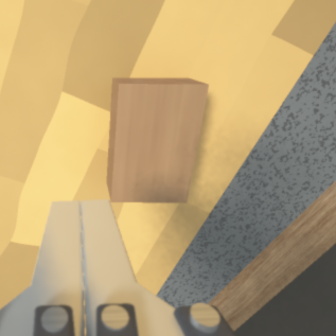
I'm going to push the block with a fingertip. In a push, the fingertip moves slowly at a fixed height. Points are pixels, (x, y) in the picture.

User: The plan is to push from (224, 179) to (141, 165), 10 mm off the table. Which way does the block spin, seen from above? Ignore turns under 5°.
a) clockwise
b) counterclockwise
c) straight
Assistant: a
